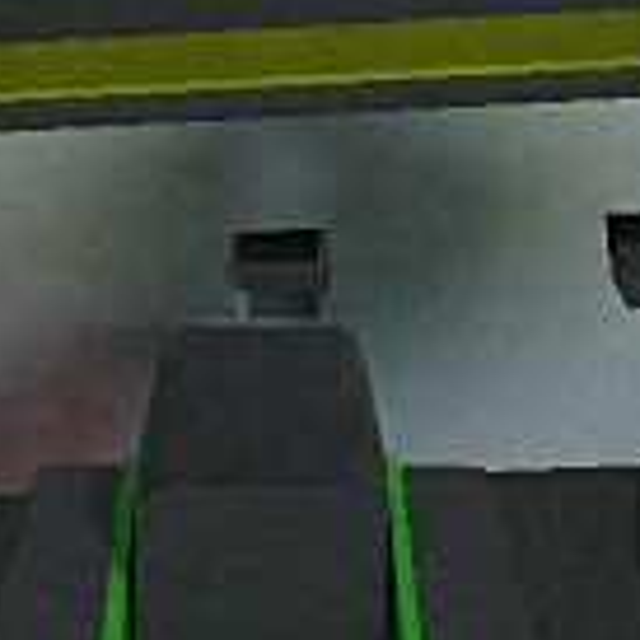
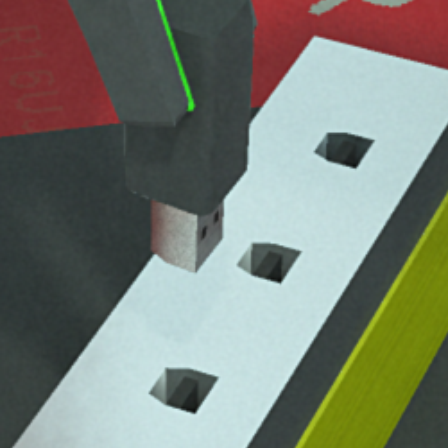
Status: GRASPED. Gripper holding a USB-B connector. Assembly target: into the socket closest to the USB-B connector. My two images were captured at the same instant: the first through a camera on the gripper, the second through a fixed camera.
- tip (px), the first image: (261, 374)
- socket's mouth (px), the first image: (278, 278)
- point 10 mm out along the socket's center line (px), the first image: (275, 314)
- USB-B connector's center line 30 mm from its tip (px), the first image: (261, 541)
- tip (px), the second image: (184, 248)
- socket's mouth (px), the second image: (182, 387)
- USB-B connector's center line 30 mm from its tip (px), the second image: (189, 66)
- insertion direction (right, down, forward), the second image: [-0.03, 0.71, 0.70]
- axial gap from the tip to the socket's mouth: 24.8 mm
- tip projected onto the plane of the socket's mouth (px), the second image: (185, 385)
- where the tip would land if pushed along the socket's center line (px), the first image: (270, 276)
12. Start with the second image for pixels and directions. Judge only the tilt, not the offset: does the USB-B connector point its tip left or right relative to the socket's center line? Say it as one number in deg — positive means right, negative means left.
-1
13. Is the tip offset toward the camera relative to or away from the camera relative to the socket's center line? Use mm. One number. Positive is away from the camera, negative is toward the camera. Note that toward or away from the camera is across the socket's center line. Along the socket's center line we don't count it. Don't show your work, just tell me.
0.5
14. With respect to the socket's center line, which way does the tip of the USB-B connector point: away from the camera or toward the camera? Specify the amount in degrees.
away, 3°
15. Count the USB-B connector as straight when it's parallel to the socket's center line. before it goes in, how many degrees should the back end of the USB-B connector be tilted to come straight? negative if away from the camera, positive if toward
-3°
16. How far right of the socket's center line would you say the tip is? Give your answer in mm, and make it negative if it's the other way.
0.4
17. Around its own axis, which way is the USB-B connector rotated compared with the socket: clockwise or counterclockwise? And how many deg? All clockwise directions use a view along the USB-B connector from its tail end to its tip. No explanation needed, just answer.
clockwise, 3°
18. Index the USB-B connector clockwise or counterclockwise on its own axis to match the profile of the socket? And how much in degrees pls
counterclockwise, 3°
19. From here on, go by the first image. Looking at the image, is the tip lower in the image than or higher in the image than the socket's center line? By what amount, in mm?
higher, 0.2 mm
